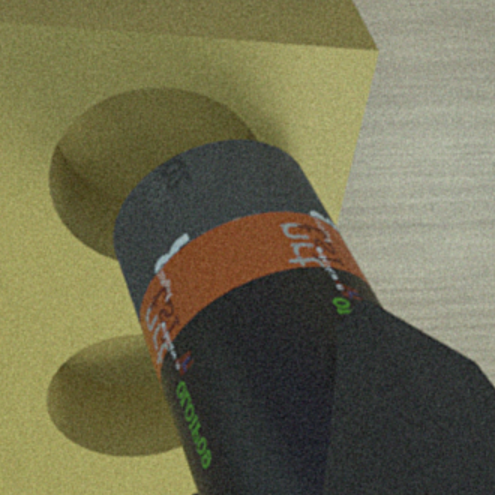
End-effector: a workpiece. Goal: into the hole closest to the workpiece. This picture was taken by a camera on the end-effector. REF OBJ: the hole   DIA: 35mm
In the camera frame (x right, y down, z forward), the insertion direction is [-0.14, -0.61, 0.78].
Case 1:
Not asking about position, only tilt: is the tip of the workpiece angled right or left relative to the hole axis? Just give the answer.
left
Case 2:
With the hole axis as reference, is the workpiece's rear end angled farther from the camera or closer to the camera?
farther
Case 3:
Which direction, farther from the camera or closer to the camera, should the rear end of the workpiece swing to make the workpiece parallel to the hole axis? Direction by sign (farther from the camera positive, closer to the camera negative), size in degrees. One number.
-8
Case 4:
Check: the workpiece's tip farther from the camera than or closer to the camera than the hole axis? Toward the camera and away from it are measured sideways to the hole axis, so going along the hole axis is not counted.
farther
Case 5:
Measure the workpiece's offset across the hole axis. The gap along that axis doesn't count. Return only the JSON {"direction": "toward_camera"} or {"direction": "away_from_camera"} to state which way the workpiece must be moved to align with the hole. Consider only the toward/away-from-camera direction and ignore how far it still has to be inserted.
{"direction": "toward_camera"}
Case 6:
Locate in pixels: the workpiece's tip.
(213, 219)
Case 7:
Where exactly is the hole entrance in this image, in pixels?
(159, 183)
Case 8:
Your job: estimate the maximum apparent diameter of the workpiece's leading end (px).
205 px
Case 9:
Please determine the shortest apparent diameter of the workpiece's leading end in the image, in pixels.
139 px
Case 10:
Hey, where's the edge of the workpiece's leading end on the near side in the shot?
(208, 141)
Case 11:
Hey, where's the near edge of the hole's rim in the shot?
(144, 88)
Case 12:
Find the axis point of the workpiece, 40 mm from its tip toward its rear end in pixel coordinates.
(305, 420)
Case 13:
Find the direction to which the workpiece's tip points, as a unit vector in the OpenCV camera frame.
[-0.34, -0.68, 0.65]
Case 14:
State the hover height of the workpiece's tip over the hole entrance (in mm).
6 mm
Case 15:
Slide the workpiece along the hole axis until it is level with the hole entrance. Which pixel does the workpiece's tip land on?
(209, 199)
